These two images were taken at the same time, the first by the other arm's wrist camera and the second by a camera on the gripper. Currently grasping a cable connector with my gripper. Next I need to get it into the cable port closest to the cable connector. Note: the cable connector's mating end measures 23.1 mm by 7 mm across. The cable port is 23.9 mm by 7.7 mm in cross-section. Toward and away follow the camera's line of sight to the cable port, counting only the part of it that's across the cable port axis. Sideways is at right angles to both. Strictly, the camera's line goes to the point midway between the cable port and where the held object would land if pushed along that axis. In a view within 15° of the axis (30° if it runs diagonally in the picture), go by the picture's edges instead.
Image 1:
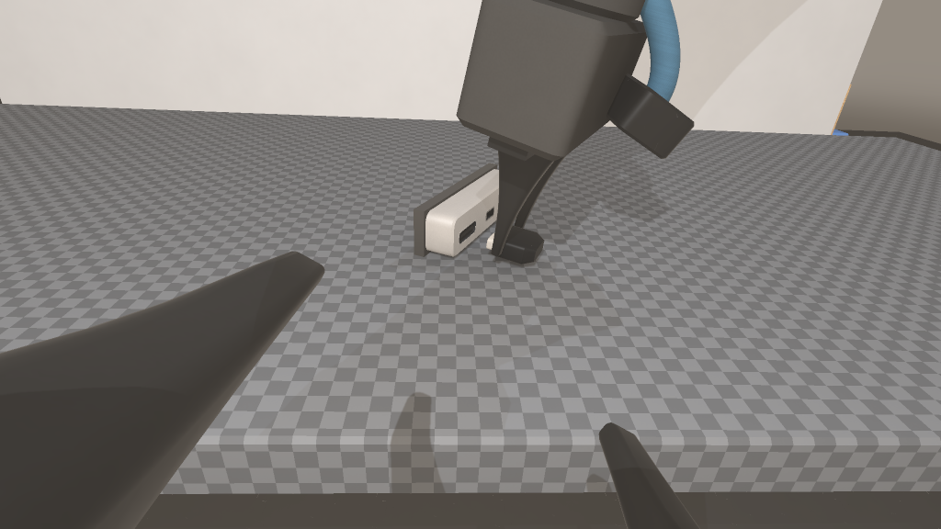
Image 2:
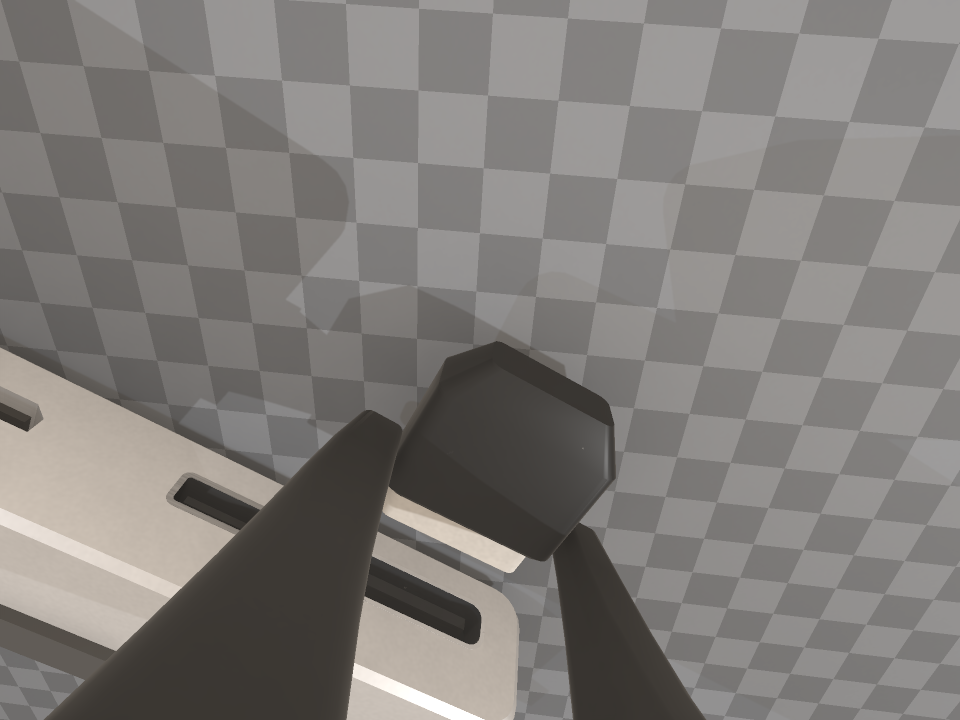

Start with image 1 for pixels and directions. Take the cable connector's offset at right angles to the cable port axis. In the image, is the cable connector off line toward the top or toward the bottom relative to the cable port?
Toward the top

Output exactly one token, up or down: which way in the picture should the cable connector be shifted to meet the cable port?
down

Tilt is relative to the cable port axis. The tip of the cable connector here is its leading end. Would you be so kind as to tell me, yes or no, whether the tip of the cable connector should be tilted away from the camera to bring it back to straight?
Yes

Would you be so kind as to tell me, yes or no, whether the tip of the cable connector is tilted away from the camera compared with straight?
No

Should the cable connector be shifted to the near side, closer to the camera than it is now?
Yes

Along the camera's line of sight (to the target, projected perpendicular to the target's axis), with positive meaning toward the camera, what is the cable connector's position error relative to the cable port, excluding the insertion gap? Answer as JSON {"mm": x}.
{"mm": -3.3}

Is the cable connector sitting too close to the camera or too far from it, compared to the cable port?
Too far

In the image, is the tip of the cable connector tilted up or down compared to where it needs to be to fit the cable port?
up

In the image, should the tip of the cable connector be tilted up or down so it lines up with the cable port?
down
